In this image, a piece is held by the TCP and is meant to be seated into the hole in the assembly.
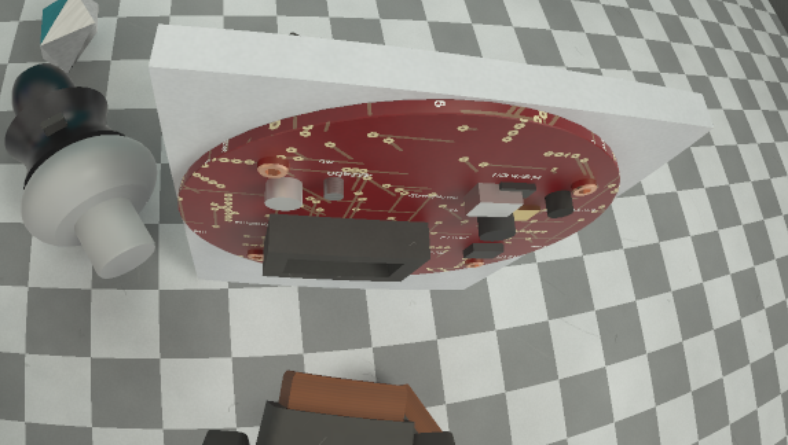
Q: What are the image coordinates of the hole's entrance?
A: (341, 269)

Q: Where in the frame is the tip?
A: (344, 378)

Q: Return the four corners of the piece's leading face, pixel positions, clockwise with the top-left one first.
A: (287, 369), (386, 383), (405, 386), (296, 372)

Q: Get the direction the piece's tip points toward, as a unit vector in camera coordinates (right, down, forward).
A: [0.16, -0.89, 0.42]

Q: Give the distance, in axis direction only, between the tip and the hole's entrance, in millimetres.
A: 25.1 mm

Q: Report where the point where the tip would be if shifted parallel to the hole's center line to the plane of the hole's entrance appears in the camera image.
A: (345, 264)

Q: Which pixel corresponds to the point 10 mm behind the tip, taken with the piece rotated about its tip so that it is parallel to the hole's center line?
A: (344, 425)

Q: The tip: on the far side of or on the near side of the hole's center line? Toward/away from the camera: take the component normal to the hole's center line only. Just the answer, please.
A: Near side

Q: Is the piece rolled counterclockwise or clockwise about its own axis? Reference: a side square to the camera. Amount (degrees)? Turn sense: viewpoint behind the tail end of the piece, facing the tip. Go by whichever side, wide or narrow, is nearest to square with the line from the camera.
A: Clockwise, 16°

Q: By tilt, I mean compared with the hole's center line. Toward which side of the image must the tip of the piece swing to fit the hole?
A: Left

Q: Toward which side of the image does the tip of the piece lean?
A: Right

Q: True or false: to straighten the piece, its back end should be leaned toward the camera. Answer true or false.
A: true
